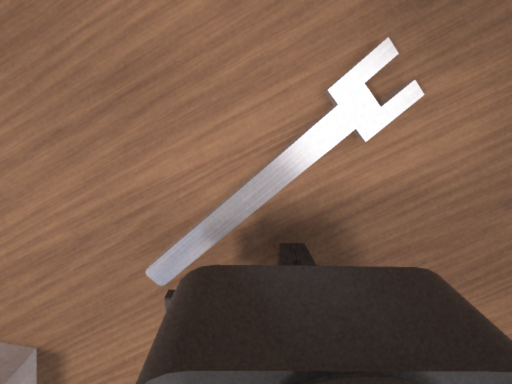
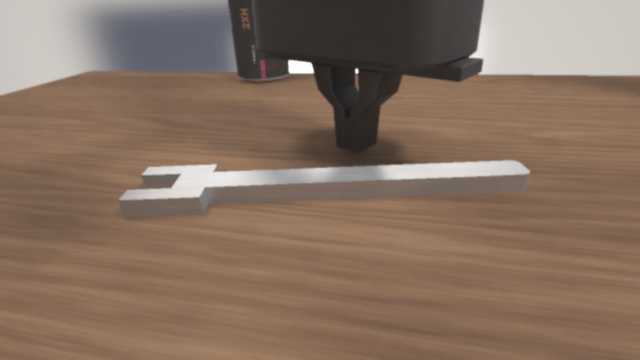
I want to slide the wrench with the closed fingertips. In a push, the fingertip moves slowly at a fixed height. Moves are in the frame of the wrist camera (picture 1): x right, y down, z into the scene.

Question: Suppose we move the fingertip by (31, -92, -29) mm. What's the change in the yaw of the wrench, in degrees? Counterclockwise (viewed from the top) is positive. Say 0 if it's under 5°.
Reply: 17

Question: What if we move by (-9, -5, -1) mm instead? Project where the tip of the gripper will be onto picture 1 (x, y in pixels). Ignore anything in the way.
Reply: (276, 247)

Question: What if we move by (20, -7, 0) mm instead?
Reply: (324, 243)

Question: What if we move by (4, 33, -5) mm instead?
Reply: (300, 315)
